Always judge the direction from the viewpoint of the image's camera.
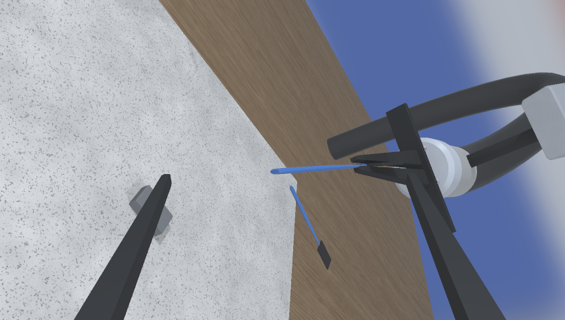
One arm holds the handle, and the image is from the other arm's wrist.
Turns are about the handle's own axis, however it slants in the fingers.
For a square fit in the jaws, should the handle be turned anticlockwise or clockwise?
Anticlockwise
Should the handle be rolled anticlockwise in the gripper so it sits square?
Yes
